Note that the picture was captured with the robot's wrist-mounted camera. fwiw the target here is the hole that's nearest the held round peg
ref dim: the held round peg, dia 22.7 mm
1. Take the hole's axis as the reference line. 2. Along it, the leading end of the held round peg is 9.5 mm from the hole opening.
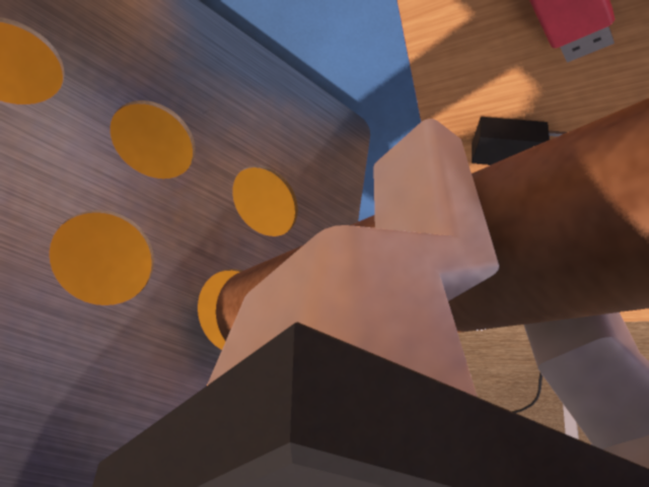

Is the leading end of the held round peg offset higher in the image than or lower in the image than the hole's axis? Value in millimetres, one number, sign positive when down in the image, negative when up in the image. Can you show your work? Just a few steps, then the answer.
Leading end at [254, 313], hole at [238, 310]
Gap along the axis ≈ 9.5 mm
Pushed straight in, it lands at [236, 320]
Its miss has a component of 8.6 px down in the image
Scale that way ≈ 3.66 px/mm
Offset = 8.6 / 3.66 = 2.3 mm
Final answer: +2.3

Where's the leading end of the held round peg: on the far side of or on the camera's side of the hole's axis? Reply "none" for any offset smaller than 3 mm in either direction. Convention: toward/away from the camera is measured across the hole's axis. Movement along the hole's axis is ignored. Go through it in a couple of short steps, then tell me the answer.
Leading end at [254, 313], hole at [238, 310]
Gap along the axis ≈ 9.5 mm
Pushed straight in, it lands at [236, 320]
Its miss has a component of 5.5 px towards the camera
Scale that way ≈ 3.2 px/mm
Offset = 5.5 / 3.2 = 1.7 mm
Final answer: none

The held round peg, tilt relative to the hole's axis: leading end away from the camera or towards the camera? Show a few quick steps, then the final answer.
If it were straight, the held round peg would be seen about 33° from end-on
It's seen about 30° from end-on
Its tail end leans 33 - 30 = 3° towards the camera, so its leading end points away from the camera
Final answer: Away

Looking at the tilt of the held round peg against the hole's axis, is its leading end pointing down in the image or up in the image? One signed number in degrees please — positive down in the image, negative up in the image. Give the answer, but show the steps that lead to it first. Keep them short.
Leading end at [254, 313]
50 mm back along its center line: [388, 276]
If it were straight, that would be at [392, 257]
The difference has a component of 15.9 px down in the image
At about 5.52 px/mm, that's 15.9 / 5.52 = 2.9 mm
Its tail end leans asin(2.9 / 50) = 3° that way, so its leading end points up in the image
Final answer: -3

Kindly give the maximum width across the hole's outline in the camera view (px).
87

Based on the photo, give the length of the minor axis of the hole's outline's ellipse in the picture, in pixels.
75

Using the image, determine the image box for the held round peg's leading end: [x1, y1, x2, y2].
[218, 275, 287, 353]
